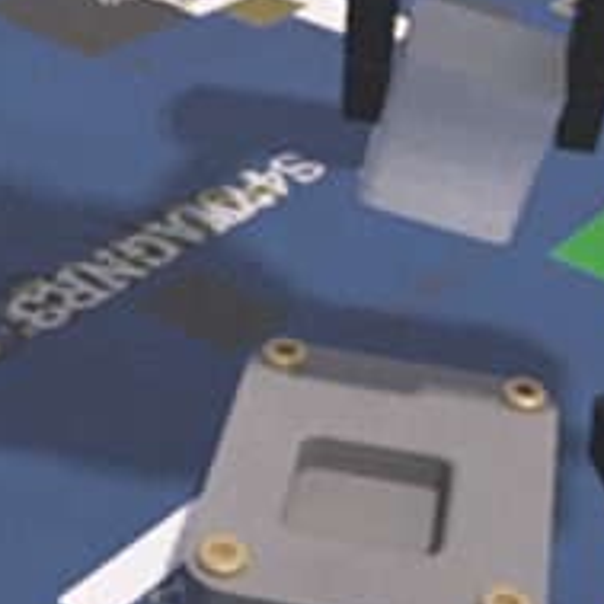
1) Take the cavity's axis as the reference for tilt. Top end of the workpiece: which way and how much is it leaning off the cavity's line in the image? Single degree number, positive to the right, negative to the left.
9.5°
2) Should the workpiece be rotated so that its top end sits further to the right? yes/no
no
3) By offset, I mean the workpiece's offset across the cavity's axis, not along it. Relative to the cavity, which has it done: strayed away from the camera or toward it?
away
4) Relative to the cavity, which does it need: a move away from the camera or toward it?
toward
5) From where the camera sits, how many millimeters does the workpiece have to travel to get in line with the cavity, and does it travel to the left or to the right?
3 mm, to the left
